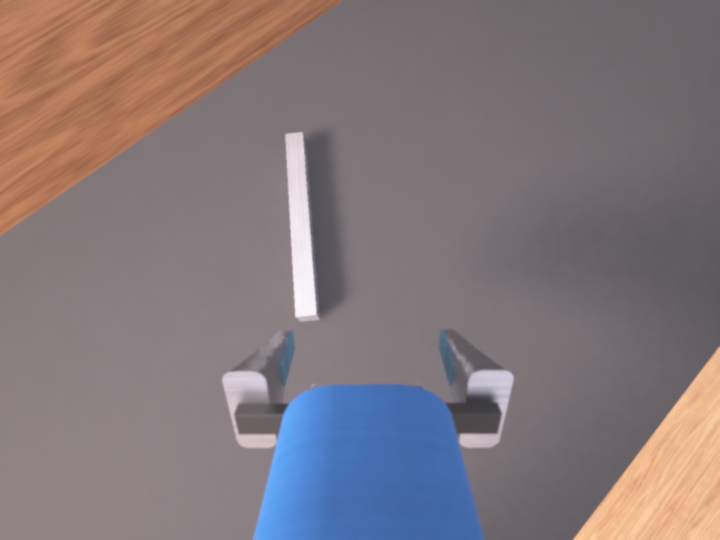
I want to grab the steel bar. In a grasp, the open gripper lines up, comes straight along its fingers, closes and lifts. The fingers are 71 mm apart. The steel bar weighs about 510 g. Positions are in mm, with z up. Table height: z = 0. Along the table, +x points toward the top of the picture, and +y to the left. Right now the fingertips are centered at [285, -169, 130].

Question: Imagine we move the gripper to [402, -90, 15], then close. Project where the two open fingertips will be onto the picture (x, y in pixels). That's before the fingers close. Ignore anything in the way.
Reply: [237, 224] and [316, 223]

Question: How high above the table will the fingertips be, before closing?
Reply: 15 mm

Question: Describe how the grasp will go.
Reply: It's held firmly, and lifts cleanly.

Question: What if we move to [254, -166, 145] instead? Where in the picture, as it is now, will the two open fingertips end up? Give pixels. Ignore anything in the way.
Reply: [276, 409] and [444, 408]

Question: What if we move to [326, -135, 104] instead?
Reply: [250, 274] and [369, 273]

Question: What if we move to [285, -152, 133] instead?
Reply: [258, 338] and [405, 337]

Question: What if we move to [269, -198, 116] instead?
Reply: [354, 374] and [493, 373]

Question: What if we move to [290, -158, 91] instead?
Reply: [289, 338] and [408, 338]

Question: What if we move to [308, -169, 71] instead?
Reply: [312, 314] and [420, 314]

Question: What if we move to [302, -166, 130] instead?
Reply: [289, 305] and [430, 303]

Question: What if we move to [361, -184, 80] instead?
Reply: [336, 237] and [440, 236]
